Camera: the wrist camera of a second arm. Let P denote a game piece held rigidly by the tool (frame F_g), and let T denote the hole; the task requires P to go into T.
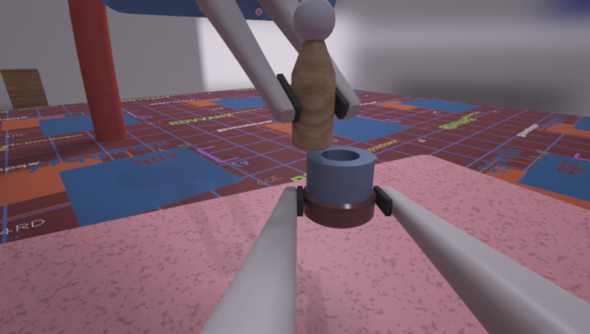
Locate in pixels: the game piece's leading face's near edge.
[311, 150]
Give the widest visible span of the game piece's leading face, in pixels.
38 px
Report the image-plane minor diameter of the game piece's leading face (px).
10 px
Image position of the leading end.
[312, 144]
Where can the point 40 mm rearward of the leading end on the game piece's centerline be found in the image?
[314, 12]
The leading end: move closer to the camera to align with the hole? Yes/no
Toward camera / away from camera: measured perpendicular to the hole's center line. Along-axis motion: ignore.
No
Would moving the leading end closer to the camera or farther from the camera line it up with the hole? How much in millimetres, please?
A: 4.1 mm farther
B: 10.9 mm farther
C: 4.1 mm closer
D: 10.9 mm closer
B
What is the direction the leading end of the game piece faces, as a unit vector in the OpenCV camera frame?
[0.00, 0.94, 0.34]
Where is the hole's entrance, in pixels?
[340, 155]
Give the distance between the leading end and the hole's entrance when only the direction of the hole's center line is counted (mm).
6.8 mm
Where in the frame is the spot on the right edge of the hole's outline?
[360, 155]
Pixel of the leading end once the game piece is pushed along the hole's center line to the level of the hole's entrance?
[311, 163]
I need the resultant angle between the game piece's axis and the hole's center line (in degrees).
0.0°
